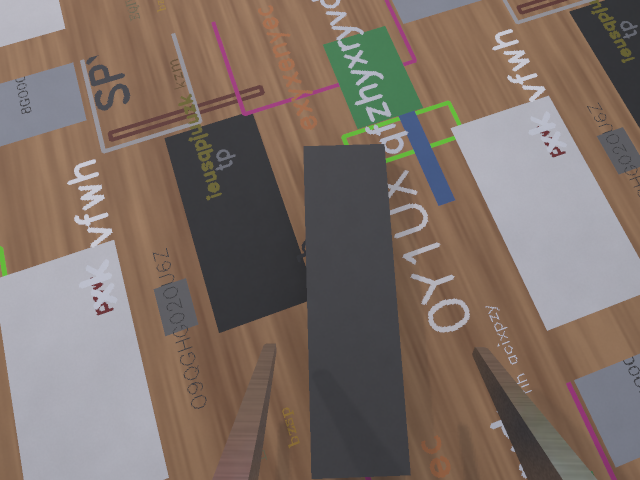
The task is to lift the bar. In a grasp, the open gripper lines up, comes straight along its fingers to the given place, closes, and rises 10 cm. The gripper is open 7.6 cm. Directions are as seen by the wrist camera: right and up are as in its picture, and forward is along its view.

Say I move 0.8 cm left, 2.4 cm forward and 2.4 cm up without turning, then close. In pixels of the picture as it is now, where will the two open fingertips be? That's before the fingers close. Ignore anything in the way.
(267, 276) and (430, 279)

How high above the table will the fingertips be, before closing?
1.3 cm

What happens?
It's held firmly, and lifts cleanly.
